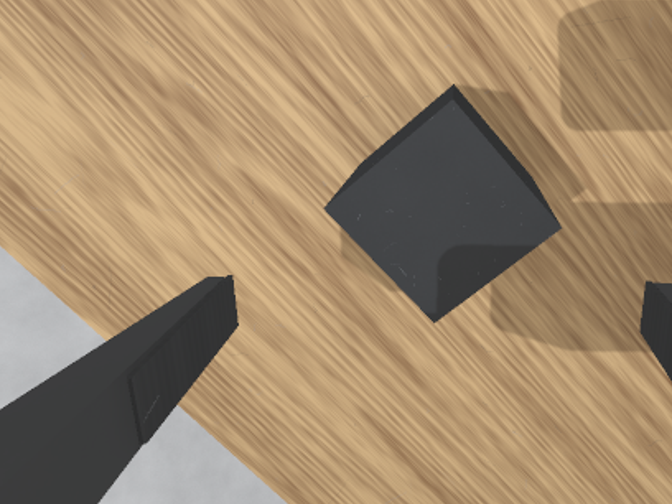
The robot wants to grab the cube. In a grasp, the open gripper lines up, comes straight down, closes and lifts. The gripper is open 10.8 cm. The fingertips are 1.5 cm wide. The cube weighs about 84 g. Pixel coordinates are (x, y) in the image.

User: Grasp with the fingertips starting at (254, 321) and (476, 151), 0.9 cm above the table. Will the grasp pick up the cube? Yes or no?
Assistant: No
